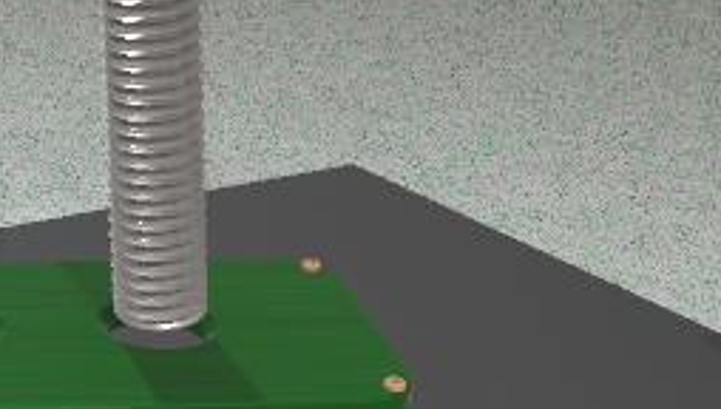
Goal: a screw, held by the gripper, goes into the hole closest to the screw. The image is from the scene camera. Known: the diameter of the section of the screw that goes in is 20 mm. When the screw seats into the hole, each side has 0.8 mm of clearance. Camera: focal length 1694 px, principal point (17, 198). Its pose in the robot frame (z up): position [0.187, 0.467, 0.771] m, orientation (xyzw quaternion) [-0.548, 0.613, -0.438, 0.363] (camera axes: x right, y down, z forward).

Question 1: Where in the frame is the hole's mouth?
(157, 322)

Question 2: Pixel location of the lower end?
(160, 310)

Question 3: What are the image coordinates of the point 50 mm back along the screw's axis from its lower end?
(153, 82)

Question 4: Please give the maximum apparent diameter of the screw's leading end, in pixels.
88 px

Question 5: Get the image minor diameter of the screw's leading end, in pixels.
41 px

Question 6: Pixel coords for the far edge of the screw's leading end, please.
(161, 289)

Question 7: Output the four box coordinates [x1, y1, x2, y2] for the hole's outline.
[105, 301, 208, 344]

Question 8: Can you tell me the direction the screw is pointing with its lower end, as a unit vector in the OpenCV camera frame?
[0.06, 0.91, 0.41]

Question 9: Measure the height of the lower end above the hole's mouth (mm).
4.7 mm

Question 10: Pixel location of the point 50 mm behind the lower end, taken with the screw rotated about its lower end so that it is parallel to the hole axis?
(177, 76)

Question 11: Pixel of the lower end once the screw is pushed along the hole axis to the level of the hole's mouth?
(159, 330)

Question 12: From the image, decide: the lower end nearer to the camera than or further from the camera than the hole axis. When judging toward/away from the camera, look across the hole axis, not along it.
nearer

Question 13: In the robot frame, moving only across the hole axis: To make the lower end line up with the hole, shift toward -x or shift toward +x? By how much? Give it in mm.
+x, 4.1 mm

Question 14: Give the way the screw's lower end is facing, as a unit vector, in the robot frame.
[0.05, -0.11, -0.99]

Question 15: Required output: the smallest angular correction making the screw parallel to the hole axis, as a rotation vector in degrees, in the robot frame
[6, 3, 0]

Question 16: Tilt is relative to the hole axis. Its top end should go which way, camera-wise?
Away from the camera.

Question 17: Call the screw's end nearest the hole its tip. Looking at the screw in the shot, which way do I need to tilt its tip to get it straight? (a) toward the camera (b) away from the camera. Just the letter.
a
